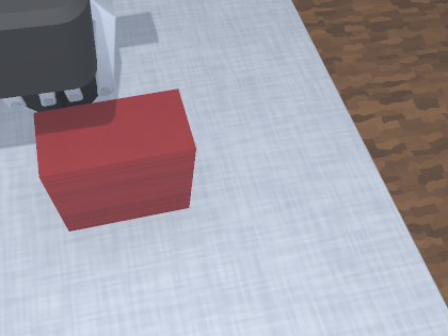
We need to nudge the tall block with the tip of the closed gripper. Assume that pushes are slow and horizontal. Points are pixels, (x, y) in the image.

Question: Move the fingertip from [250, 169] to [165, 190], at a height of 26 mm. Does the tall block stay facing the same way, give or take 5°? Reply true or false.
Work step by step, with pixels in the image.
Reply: In the image, it goes mostly left.
The center of mass is at [119, 165]. Projected to the push's height, it's at [120, 169].
The push's line passes below the center of mass.
Pushing left, below the center of mass, turns it clockwise.
Answer: false
